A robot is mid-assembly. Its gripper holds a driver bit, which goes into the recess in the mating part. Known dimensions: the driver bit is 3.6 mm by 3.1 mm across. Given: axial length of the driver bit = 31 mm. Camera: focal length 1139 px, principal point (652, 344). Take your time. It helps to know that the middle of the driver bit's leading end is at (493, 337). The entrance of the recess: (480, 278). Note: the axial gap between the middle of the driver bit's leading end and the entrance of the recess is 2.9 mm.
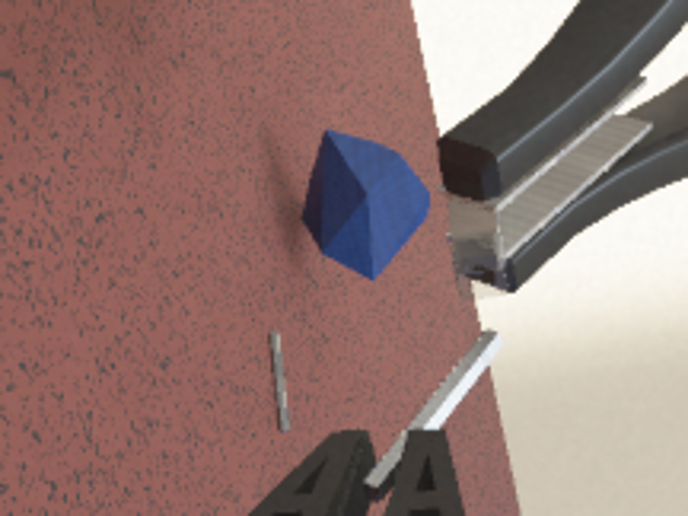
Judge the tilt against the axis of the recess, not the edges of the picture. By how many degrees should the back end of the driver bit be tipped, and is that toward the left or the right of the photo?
32°, toward the right.

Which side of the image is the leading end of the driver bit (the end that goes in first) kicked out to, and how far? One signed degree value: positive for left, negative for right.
-32°

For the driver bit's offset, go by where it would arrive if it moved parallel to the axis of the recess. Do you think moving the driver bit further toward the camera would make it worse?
No

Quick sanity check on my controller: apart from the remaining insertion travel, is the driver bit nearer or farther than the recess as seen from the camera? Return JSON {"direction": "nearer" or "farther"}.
{"direction": "farther"}
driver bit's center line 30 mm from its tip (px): (373, 488)

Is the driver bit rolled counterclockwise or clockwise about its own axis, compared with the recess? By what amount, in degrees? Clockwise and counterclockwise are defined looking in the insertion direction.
Hard to tell from this view: probably between 8° counterclockwise and 43° counterclockwise. A closer look or another angle would help.
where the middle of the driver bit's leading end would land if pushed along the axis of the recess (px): (491, 324)
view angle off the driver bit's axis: 50°
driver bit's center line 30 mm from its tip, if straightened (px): (510, 499)

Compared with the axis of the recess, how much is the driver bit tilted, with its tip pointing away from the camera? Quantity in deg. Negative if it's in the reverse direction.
-1
